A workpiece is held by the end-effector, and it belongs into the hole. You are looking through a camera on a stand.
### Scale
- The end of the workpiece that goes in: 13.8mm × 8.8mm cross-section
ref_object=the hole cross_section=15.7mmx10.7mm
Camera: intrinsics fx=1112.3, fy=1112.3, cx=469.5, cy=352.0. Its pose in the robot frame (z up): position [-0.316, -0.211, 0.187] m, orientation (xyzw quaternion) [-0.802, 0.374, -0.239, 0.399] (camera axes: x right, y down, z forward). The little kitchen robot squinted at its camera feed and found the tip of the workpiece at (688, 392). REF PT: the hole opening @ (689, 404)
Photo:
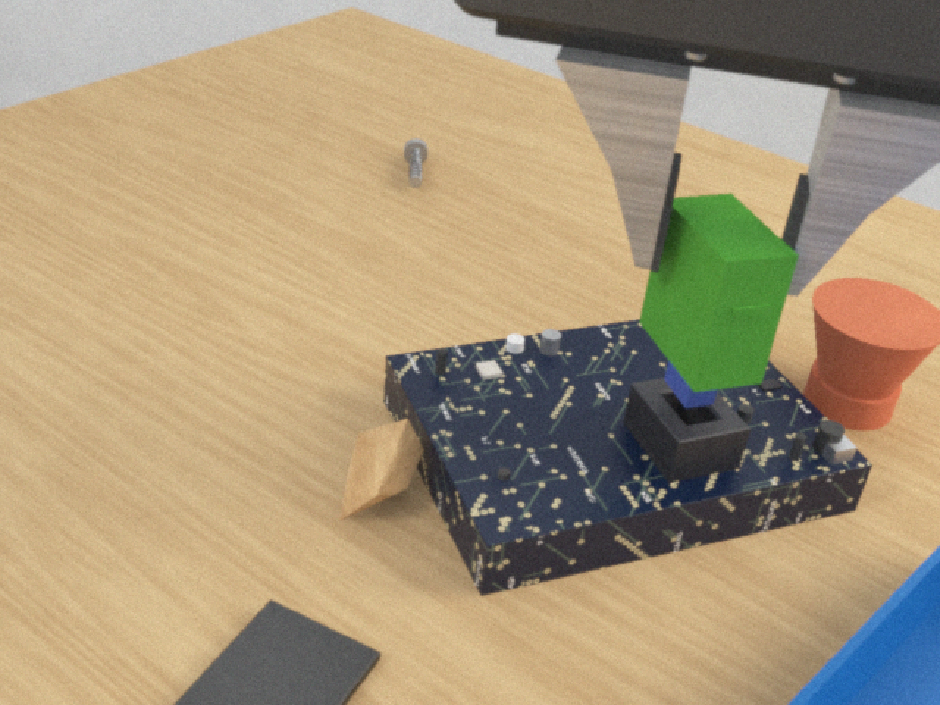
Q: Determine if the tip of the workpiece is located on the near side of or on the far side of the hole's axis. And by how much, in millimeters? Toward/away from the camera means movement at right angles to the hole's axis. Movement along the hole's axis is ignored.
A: near side, 2.0 mm
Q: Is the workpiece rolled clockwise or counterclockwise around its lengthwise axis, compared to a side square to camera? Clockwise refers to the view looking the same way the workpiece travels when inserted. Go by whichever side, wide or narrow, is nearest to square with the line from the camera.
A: counterclockwise
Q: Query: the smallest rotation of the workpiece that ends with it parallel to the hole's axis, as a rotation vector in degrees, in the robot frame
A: [0, 0, 0]
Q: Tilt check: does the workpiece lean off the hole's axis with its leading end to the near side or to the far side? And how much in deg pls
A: 0°
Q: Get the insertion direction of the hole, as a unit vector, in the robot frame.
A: [0.00, 0.00, -1.00]
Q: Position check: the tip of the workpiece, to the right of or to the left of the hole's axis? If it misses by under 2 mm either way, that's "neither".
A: neither
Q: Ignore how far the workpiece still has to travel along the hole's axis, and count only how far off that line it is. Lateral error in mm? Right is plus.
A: -1.2 mm
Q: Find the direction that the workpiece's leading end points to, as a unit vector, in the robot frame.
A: [0.00, 0.00, -1.00]
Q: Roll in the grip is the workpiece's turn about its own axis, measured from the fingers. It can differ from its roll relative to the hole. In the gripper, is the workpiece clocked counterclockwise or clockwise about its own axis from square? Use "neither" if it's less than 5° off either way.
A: counterclockwise
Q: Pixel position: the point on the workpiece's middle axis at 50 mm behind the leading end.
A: (725, 240)
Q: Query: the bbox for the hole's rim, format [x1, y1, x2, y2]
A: [660, 386, 719, 424]
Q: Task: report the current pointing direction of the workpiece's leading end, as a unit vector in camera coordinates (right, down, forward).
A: [-0.09, 0.82, 0.56]
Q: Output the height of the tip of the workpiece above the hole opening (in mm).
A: 5.4 mm
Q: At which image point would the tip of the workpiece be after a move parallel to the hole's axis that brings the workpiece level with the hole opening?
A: (684, 407)
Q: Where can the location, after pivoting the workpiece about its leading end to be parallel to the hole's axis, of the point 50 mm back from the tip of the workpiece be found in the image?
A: (725, 240)
